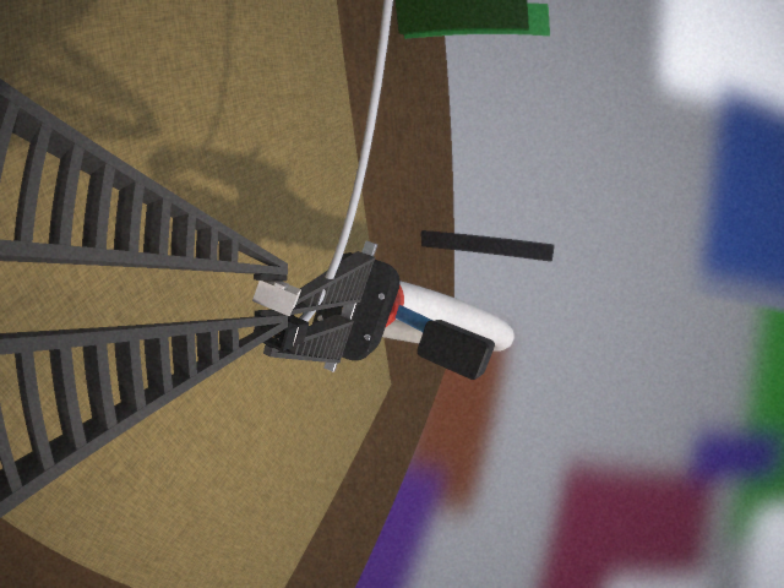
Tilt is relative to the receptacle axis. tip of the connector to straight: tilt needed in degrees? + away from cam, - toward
-16.4°

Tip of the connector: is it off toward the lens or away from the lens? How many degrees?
Away from the lens, 16.4°

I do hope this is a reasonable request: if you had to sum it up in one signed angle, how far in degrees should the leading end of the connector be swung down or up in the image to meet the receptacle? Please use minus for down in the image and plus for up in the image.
-7.0°

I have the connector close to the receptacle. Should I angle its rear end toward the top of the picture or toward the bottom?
Top

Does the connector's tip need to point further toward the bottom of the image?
Yes

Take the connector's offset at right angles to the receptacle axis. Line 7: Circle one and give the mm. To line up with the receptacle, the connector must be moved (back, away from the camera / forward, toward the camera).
Back, away from the camera, 12.7 mm

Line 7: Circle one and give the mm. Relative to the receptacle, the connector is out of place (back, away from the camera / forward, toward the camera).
Forward, toward the camera, 12.7 mm

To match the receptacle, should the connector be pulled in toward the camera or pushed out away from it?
Pushed out

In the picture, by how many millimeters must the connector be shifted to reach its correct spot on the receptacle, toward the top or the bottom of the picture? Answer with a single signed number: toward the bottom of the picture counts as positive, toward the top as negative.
+15.8 mm

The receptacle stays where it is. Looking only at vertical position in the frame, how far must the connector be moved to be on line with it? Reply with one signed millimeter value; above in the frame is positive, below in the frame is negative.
-15.8 mm

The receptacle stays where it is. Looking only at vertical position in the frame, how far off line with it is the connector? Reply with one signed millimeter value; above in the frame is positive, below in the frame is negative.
+15.8 mm

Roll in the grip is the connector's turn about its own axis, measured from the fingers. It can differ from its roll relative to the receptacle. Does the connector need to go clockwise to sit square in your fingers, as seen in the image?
No

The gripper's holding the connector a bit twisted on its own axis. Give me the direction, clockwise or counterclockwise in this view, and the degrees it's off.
Clockwise, 22.3°

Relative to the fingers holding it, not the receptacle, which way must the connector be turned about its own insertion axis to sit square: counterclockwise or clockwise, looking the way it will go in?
Counterclockwise
